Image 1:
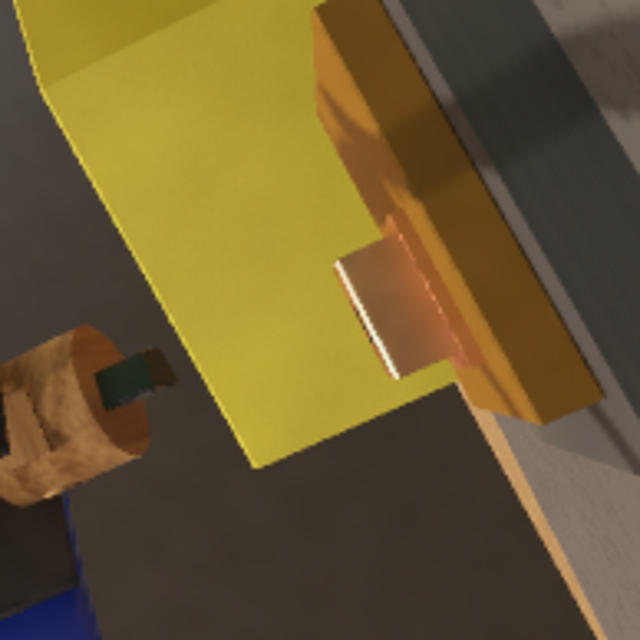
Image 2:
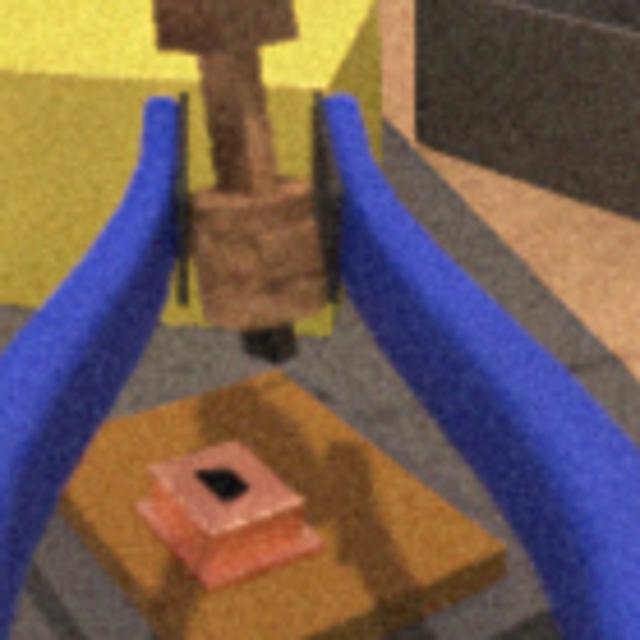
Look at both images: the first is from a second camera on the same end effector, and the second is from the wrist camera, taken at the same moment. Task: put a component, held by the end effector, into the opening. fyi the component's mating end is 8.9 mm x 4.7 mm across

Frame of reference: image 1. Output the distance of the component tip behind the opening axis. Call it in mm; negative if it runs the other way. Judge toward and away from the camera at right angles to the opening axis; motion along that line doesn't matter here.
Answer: -6.1

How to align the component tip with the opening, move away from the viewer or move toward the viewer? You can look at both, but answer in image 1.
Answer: away

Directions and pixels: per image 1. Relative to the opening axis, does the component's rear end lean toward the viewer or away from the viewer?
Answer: away

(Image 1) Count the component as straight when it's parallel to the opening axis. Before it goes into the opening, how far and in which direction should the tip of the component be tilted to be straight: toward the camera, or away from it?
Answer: 14° away from the camera
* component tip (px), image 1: [159, 366]
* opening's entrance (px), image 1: [362, 322]
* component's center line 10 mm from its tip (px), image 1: [88, 400]
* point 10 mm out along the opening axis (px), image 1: [284, 357]
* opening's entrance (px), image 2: [224, 483]
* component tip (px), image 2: [273, 354]
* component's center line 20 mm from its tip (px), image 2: [251, 211]
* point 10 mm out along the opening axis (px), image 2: [222, 426]
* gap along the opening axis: 23.4 mm
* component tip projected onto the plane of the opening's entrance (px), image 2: [276, 493]
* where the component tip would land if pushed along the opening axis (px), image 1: [343, 282]

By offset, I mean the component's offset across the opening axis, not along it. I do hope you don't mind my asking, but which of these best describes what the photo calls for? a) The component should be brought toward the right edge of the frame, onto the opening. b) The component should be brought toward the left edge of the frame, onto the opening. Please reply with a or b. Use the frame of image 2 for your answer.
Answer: b
